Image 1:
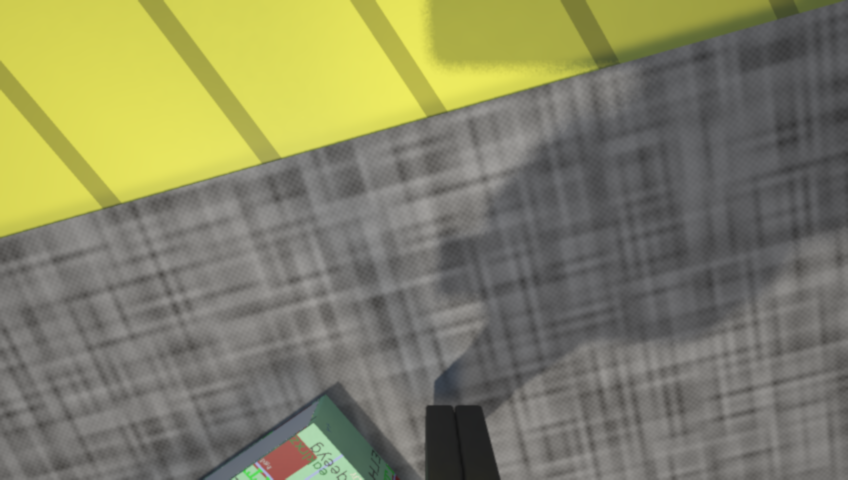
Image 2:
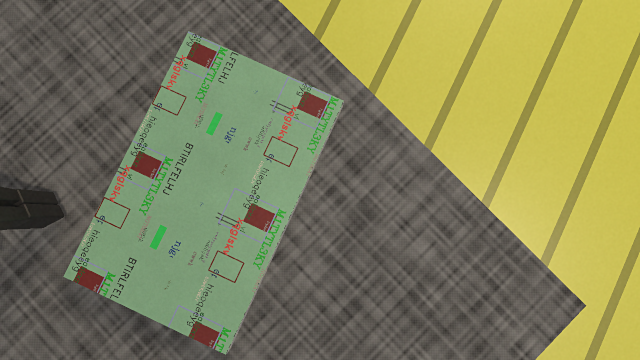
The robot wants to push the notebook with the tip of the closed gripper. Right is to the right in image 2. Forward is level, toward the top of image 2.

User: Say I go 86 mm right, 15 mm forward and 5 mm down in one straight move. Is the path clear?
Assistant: No.
